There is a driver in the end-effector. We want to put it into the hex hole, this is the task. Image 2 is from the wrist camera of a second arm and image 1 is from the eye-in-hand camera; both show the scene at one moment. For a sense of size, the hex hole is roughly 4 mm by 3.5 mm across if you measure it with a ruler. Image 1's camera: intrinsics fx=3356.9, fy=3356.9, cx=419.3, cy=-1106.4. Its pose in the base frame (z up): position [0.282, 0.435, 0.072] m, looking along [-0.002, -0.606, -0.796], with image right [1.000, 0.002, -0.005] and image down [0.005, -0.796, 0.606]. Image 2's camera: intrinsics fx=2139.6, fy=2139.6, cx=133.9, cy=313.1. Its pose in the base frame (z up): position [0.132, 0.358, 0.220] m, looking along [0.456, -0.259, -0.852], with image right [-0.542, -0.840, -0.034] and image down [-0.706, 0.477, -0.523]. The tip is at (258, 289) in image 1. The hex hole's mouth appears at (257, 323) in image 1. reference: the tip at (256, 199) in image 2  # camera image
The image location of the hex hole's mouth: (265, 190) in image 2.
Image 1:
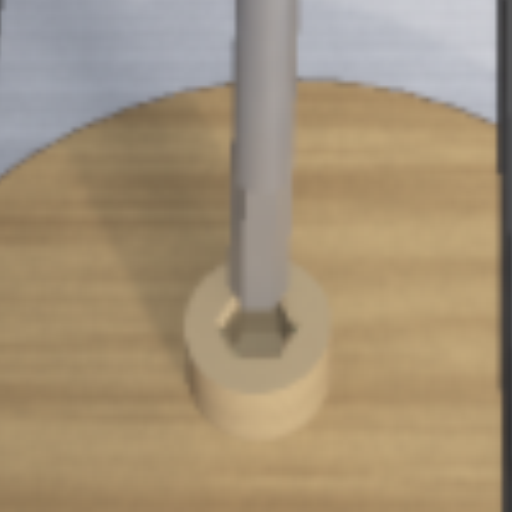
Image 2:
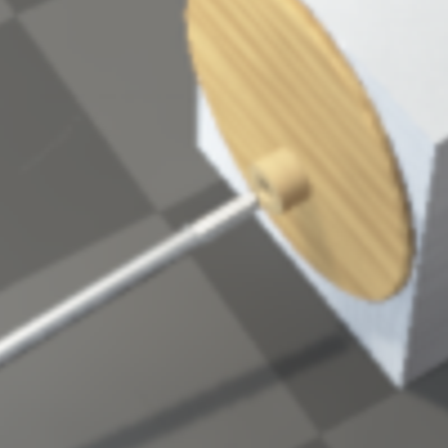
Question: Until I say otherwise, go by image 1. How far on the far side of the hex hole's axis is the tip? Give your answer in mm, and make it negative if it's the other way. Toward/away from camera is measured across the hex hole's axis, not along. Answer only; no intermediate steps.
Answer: +1.2

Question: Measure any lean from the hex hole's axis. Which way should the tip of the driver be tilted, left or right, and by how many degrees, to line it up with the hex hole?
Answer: Right, 3 degrees

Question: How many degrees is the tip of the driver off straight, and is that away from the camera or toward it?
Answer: 8°, toward the camera

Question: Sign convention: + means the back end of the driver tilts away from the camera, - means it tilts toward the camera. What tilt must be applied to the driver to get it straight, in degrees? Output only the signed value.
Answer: -8

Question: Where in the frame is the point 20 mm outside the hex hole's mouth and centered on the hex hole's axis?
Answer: (247, 120)

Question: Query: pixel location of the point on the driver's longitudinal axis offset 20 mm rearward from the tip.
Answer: (266, 40)

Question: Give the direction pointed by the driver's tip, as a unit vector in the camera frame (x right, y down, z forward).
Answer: [-0.04, 0.87, 0.49]

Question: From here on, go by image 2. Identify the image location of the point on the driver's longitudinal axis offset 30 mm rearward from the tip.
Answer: (76, 308)

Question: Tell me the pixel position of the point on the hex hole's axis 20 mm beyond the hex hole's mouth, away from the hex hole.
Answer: (146, 256)

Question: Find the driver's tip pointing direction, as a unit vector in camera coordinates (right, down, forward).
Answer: [0.85, -0.51, 0.12]

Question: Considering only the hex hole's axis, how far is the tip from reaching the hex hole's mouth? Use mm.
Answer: 1.5 mm

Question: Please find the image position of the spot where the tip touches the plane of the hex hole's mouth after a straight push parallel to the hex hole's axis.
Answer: (264, 194)

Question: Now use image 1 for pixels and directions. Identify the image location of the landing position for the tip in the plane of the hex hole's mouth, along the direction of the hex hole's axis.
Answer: (258, 303)
